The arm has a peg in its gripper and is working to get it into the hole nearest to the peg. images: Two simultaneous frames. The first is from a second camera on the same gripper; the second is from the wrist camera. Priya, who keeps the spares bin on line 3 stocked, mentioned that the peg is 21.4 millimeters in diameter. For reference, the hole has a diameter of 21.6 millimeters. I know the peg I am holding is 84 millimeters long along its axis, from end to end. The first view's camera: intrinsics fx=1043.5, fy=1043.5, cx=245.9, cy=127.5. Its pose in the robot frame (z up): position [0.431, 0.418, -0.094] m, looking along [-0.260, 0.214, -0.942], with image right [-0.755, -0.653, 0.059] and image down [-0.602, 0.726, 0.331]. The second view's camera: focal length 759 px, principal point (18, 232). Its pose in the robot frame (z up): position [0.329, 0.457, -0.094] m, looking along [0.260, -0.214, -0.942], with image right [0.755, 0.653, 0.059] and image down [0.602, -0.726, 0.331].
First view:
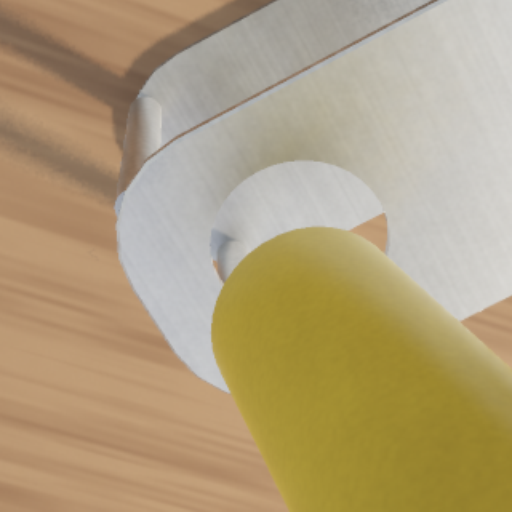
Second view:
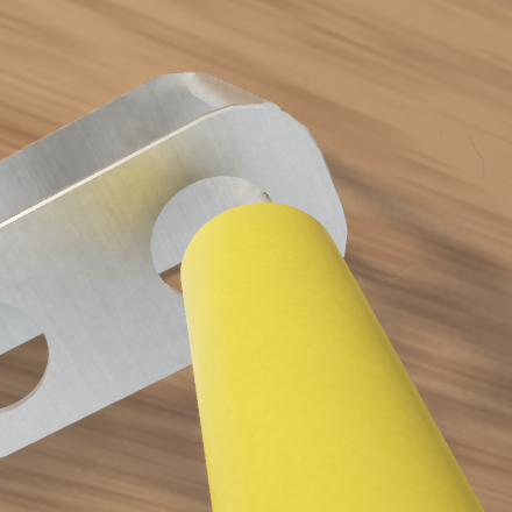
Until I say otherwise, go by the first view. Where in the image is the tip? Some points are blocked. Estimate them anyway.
(304, 316)

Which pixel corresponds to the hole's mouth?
(300, 244)

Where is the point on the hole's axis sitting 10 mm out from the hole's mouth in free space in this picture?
(309, 284)

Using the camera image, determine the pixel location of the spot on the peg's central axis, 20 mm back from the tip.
(370, 403)

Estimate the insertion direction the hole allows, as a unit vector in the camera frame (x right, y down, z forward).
[-0.06, -0.33, 0.94]

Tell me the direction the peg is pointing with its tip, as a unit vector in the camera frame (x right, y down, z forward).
[-0.24, -0.22, 0.95]

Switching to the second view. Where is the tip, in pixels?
(256, 265)

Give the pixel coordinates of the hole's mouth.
(217, 241)

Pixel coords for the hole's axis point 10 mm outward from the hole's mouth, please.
(237, 264)

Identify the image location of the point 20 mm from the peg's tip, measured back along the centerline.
(282, 344)

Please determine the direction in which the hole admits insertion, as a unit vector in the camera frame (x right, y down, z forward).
[-0.06, -0.33, 0.94]

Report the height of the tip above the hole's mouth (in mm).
14

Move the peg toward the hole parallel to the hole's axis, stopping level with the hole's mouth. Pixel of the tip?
(224, 232)

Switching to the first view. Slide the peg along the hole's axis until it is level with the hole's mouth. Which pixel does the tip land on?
(291, 256)

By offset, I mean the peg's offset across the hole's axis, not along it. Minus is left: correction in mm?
1 mm

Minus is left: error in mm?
-1 mm

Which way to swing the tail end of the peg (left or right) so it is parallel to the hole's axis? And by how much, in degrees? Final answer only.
12 degrees left

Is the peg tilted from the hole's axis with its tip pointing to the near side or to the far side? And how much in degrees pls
4 degrees to the far side

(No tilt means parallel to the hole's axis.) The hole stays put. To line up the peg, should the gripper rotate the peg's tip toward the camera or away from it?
Rotate the tip 4° toward the camera.

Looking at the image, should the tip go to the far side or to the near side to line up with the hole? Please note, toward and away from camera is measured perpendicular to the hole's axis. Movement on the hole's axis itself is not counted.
near side
